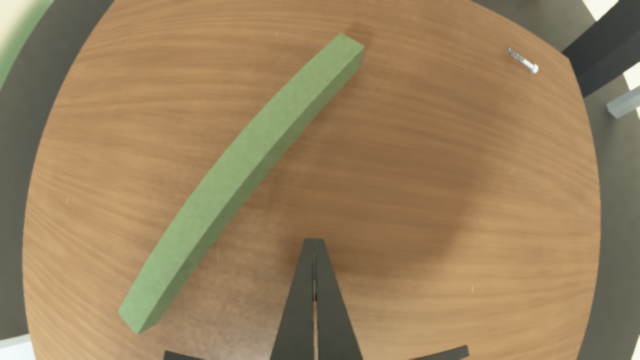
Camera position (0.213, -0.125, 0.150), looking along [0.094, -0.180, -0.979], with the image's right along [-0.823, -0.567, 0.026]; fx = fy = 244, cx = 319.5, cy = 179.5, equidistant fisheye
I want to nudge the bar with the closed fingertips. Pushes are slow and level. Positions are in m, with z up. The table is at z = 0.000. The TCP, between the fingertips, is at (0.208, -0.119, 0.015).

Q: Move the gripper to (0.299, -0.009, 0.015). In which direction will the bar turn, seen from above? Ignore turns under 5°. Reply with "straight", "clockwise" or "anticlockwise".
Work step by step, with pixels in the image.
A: The push goes from (313, 243) to (119, 282).
In the image, it goes mostly left.
The center of mass is at (231, 182).
The push's line passes below the center of mass.
Pushing left, below the center of mass, turns it clockwise.
Answer: clockwise

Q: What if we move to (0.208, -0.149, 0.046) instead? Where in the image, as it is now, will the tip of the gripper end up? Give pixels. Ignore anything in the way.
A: (354, 187)

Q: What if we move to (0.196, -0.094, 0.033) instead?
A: (306, 298)

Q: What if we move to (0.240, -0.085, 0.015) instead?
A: (234, 257)
